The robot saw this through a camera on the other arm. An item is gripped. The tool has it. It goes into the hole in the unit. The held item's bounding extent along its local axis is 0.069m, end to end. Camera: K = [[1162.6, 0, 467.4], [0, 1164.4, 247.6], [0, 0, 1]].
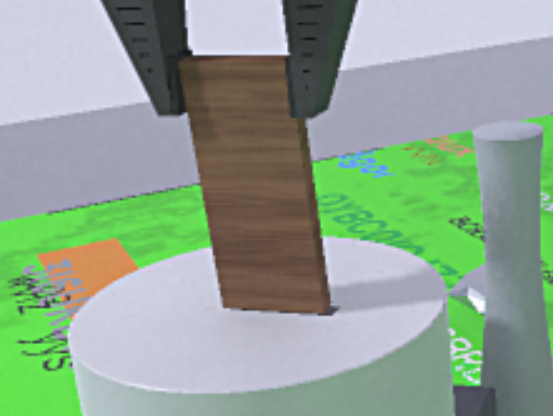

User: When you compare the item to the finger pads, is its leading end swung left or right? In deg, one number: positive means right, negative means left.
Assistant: 0
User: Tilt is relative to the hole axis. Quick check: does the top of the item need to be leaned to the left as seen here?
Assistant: No.
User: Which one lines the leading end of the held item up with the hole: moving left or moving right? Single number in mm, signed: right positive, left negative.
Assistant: 2.1
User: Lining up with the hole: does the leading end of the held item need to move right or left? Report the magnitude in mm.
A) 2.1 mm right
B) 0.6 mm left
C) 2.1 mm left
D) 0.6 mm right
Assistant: A
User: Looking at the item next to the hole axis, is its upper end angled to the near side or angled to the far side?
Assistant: near side
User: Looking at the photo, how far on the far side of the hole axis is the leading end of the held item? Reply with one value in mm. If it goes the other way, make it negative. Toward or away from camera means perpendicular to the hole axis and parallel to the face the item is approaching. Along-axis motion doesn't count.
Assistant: 1.1
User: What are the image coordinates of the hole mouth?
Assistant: (285, 308)
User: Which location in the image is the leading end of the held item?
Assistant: (276, 306)
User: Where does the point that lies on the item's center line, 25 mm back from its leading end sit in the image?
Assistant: (263, 221)
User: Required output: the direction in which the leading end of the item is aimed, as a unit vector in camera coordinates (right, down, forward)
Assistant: [0.07, 0.91, 0.42]
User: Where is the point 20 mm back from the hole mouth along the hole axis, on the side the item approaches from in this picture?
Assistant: (276, 238)
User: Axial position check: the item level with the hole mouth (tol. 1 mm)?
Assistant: yes
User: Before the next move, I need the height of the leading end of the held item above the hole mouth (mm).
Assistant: 0.4
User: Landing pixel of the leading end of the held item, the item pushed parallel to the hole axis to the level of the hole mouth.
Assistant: (277, 307)
